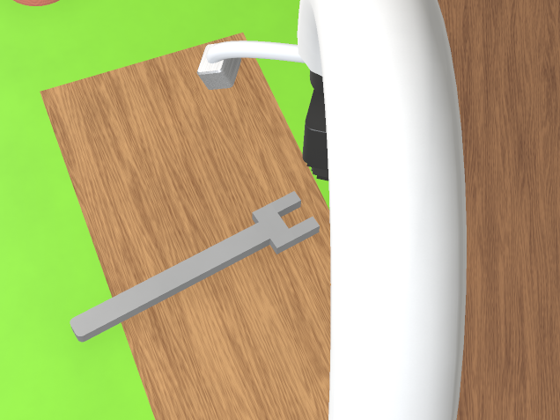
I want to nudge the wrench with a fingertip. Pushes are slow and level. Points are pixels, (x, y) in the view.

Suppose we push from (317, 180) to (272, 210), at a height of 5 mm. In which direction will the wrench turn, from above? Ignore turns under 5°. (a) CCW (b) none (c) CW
b
